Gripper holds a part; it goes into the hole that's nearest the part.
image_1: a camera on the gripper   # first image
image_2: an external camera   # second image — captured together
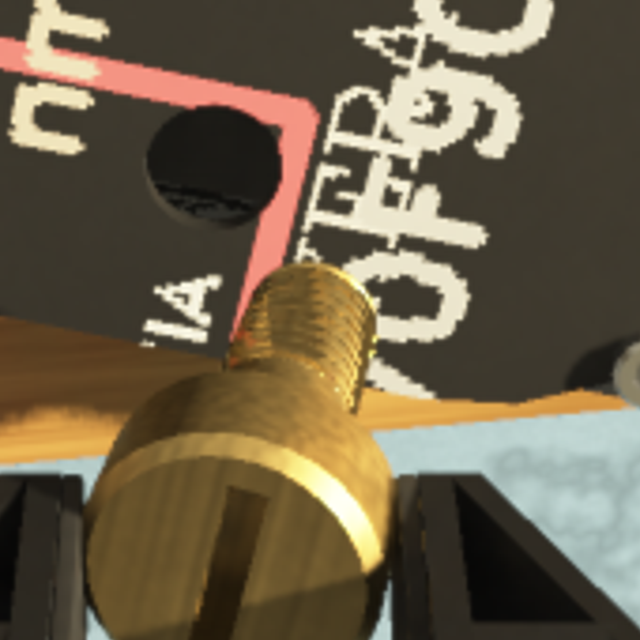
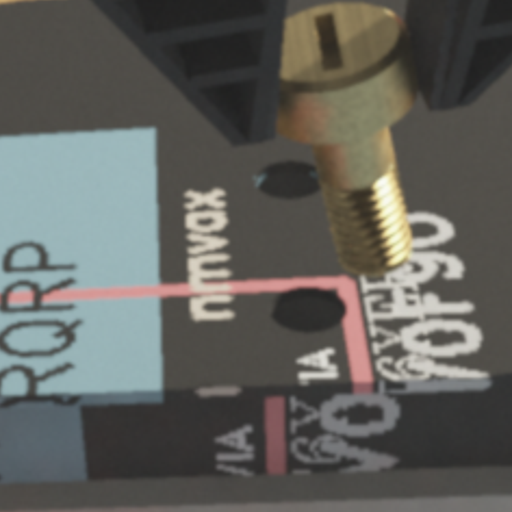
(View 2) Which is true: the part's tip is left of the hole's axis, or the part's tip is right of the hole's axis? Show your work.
Tip at (376, 254), hole at (308, 308)
Gap along the axis ≈ 9.8 mm
Pushed straight in, it lands at (375, 327)
Its miss has a component of 67.1 px right
Scale that way ≈ 9.33 px/mm
Offset = 67.1 / 9.33 = 7.2 mm
Answer: Right
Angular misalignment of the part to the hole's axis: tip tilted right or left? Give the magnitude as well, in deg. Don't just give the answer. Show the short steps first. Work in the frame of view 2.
Tip at (376, 254)
20 mm back along its center line: (341, 101)
If it were straight, that would be at (377, 91)
The difference has a component of 36.4 px left
At about 10.27 px/mm, that's 36.4 / 10.27 = 3.5 mm
Its back end leans asin(3.5 / 20) = 10° that way, so its tip points right
Answer: Right, 10°
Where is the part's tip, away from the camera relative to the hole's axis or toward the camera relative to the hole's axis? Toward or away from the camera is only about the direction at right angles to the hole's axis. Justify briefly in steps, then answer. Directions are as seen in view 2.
View 2: tip at (376, 254), hole at (308, 308)
View 1: tip at (312, 318), hole at (214, 168)
Let g be the gap along the axis, d the offset away from view 2's camera, and s the offset to the right in view 2
s ≈ 7.2 mm
In view 2 it looks 5.7 mm out along the axis: 0.8 g + 0.61 d - 0.01 s = 5.7
In view 1 it looks 8.7 mm out along the axis: 0.4 g - 0.87 d + 0.27 s = 8.7
Solving: g = 9.7 mm, d = -3.3 mm
Answer: Toward
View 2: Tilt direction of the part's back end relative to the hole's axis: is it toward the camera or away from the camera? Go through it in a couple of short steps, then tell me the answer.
If it were straight, the part would be seen about 54° from end-on
It's seen about 51° from end-on
Its back end leans 54 - 51 = 3° toward the camera, so its tip points away from the camera
Answer: Toward
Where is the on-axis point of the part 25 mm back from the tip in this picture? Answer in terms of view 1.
(234, 554)
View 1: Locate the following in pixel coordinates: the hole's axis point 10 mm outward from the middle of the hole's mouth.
(213, 237)
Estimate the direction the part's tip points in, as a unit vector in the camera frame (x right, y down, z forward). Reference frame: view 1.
[0.19, -0.36, 0.91]
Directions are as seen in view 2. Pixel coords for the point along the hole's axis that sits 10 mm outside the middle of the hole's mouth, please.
(307, 234)
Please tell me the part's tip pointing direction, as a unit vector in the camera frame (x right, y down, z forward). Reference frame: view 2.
[0.30, 0.78, 0.54]
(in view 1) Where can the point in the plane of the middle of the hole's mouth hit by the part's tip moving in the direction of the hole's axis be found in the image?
(307, 245)
